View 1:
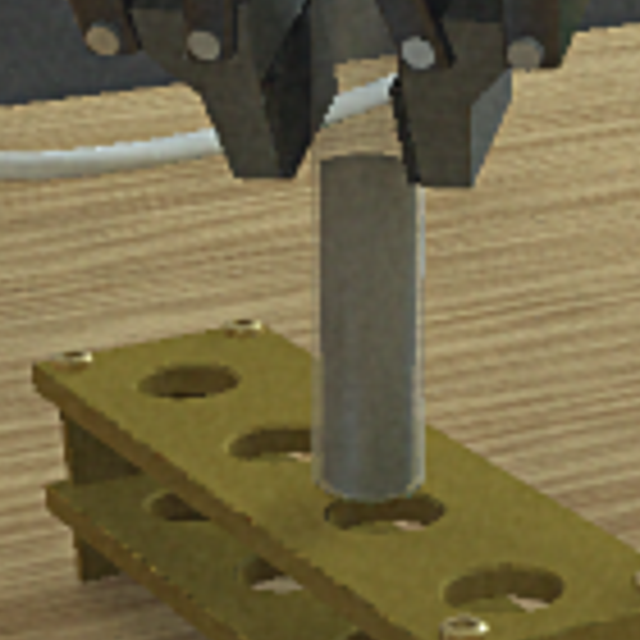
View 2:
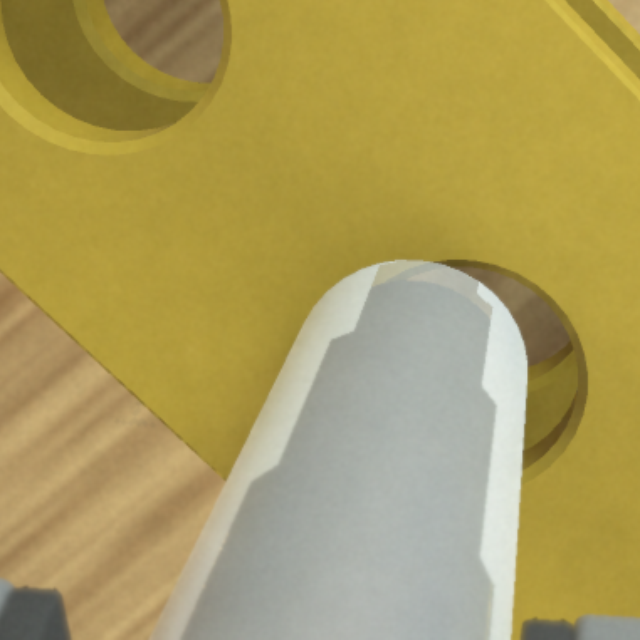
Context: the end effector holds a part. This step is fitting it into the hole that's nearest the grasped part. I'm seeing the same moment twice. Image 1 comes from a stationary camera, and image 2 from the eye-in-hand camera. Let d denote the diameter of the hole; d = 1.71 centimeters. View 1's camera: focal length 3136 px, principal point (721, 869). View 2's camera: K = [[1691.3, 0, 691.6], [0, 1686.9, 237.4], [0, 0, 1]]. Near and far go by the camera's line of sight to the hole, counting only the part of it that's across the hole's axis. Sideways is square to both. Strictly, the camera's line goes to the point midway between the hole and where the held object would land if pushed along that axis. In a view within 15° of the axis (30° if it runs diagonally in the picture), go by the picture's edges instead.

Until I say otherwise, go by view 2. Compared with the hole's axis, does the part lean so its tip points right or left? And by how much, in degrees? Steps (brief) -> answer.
Tip at (412, 366)
30 mm back along its center line: (364, 546)
If it were straight, that would be at (331, 544)
The difference has a component of 31.8 px right
At about 18.46 px/mm, that's 31.8 / 18.46 = 1.7 mm
Its back end leans asin(1.7 / 30) = 3° that way, so its tip points left
=> left, 3 degrees

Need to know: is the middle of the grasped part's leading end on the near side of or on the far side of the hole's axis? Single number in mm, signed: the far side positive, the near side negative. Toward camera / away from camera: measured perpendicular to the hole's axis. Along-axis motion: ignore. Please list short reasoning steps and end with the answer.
View 2: tip at (412, 366), hole at (461, 381)
View 1: tip at (367, 485), hole at (384, 511)
Let g be the gap along the axis, d the offset away from view 2's camera, and s the offset to the right in view 2
s ≈ -3.7 mm
In view 2 it looks 0.1 mm out along the axis: 0.35 g + 0.94 d + 0.04 s = 0.1
In view 1 it looks 4.0 mm out along the axis: 0.93 g - 0.28 d - 0.23 s = 4.0
Solving: g = 3.1 mm, d = -0.9 mm
=> -0.9

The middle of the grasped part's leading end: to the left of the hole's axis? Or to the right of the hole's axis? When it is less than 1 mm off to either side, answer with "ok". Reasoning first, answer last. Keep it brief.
Tip at (412, 366), hole at (461, 381)
Gap along the axis ≈ 3.1 mm
Pushed straight in, it lands at (419, 352)
Its miss has a component of 50.3 px left
Scale that way ≈ 13.65 px/mm
Offset = 50.3 / 13.65 = 3.7 mm
=> left
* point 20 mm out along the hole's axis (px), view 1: (377, 386)
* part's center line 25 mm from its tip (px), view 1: (368, 329)
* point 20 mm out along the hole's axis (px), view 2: (423, 487)
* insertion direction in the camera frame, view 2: [-0.01, -0.25, 0.97]
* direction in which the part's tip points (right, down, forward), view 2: [-0.07, -0.26, 0.96]
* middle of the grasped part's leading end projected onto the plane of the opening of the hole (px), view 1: (369, 504)

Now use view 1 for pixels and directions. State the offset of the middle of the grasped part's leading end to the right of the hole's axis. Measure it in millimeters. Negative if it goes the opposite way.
-2.3
